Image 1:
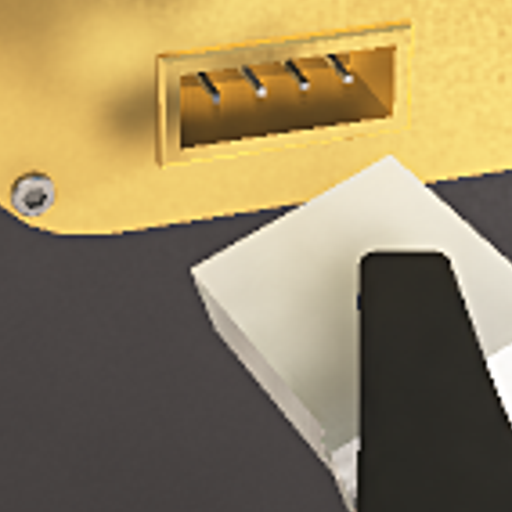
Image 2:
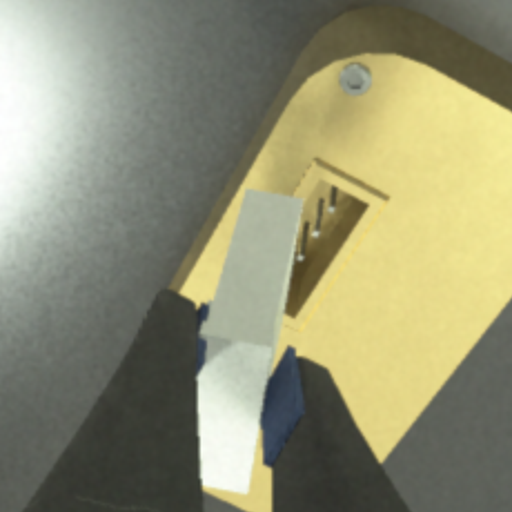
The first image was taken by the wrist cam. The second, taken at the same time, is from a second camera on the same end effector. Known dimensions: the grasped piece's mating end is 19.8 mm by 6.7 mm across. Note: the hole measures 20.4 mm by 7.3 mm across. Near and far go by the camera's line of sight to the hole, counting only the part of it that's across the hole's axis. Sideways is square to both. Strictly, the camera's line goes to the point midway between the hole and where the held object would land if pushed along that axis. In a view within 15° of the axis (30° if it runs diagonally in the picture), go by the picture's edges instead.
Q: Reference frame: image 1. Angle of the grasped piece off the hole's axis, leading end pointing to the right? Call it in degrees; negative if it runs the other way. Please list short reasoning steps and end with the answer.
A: Leading end at (301, 239)
10 mm back along its center line: (356, 296)
If it were straight, that would be at (344, 301)
The difference has a component of 12.4 px to the right
At about 12.38 px/mm, that's 12.4 / 12.38 = 1.0 mm
Its back end leans asin(1.0 / 10) = 6° that way, so its leading end points to the left
Final answer: -6

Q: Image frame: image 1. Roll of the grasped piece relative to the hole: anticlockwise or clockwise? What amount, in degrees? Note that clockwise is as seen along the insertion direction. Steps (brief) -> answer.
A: Across its leading end, its midline runs from (201, 297) to (399, 183)
Matched to the hole, that would run from (194, 264) to (404, 216)
So it's rolled about 20° anticlockwise
Final answer: anticlockwise, 20°

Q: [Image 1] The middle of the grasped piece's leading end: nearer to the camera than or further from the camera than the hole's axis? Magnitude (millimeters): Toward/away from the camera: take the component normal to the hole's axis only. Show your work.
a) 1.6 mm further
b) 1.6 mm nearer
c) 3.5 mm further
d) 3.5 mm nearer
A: Image 1: leading end at (301, 239), hole at (289, 96)
Image 2: leading end at (264, 260), hole at (306, 251)
Let g be the gap along the axis, d the offset away from image 1's camera, and s the offset to the right in image 1
s ≈ -6.4 mm
In image 1 it looks 10.2 mm out along the axis: 0.55 g + 0.83 d + 0.02 s = 10.2
In image 2 it looks -4.8 mm across the axis (right is positive): -0.98 d + 0.21 s = -4.8
Solving: g = 13.5 mm, d = 3.5 mm
Final answer: c

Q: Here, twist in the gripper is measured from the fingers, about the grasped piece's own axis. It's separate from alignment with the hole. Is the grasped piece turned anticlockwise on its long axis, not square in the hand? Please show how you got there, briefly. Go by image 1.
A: Across its leading end, its midline runs from (201, 297) to (399, 183)
Square in the fingers, that would run from (194, 264) to (404, 215)
So it's rolled about 20° anticlockwise
Final answer: yes

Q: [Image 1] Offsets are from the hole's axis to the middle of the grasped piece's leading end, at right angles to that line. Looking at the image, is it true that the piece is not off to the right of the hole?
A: Yes

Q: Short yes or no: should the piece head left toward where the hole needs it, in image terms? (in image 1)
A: No
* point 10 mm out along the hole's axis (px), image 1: (328, 148)
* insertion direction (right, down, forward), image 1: [-0.30, -0.34, 0.89]
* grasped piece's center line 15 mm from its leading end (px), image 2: (244, 339)
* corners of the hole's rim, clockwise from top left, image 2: (320, 178), (370, 204), (294, 319), (247, 295)
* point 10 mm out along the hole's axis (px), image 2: (299, 290)
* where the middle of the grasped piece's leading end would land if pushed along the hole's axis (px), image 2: (276, 208)
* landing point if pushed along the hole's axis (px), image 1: (250, 165)
